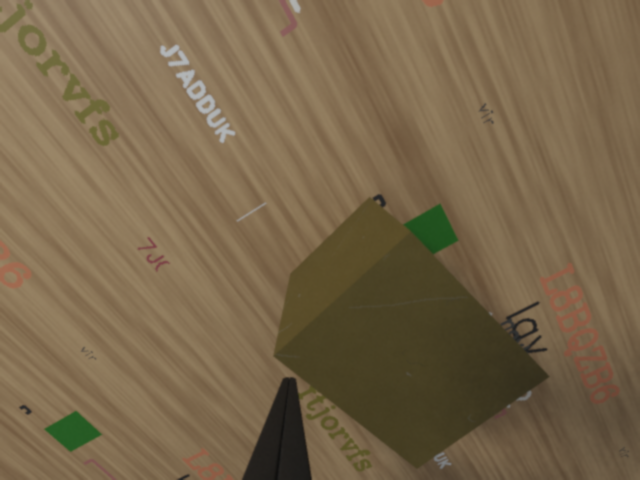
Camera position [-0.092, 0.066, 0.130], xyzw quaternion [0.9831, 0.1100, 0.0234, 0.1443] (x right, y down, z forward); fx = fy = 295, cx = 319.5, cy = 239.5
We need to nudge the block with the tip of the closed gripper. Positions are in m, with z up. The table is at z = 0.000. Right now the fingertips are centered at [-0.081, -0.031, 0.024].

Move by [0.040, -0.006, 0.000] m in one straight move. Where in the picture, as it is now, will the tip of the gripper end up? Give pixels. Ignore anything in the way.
[374, 407]

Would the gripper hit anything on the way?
No
